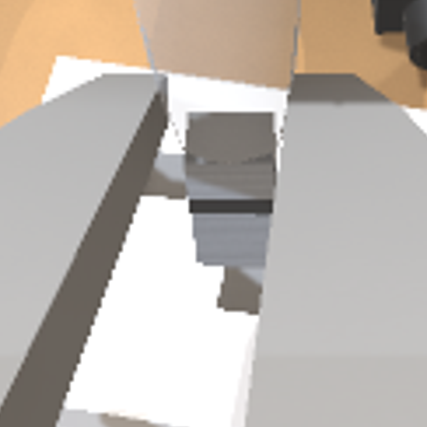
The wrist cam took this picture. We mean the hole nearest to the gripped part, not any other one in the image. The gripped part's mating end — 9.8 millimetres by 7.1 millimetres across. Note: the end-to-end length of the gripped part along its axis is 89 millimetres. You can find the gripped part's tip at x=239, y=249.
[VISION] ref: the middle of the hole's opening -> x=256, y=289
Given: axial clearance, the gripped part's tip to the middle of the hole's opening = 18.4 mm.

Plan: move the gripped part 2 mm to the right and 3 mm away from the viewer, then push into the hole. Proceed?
Not yet. Tilt the gripped part's top 7.9° toward the viewer, pivoting on its tip. Twist it 9.2° clockwise, as seen from its top. Then make that move, and push it straight in.
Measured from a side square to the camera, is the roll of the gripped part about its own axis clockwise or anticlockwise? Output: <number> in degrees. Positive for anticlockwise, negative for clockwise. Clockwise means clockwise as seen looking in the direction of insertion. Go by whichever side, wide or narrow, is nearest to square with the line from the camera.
-7.2
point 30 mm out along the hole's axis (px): x=248, y=186
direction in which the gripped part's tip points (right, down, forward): [-0.01, 0.70, 0.72]
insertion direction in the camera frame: [-0.02, 0.59, 0.80]
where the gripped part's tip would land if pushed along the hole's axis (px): x=245, y=308
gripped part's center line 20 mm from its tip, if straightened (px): x=231, y=172
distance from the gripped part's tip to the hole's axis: 3 mm
